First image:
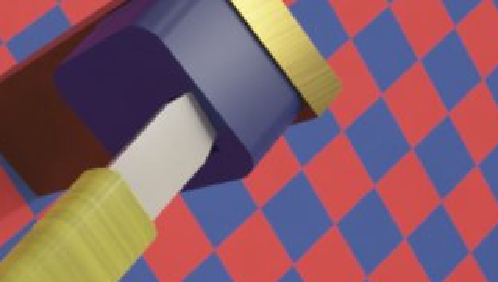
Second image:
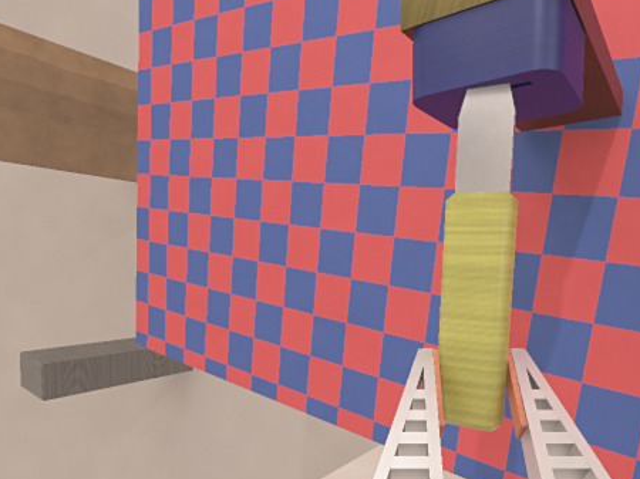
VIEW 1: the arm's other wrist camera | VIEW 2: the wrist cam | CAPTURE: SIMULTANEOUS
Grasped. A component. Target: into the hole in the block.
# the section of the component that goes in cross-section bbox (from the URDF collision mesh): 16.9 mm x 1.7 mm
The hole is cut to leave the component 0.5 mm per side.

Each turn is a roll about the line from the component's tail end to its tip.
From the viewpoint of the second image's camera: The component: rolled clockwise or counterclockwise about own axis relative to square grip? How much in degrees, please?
Counterclockwise, 27°
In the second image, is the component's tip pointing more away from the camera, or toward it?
Away
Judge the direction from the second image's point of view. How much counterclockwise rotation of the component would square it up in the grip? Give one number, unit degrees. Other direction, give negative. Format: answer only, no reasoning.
-27
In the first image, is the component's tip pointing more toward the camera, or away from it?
Away
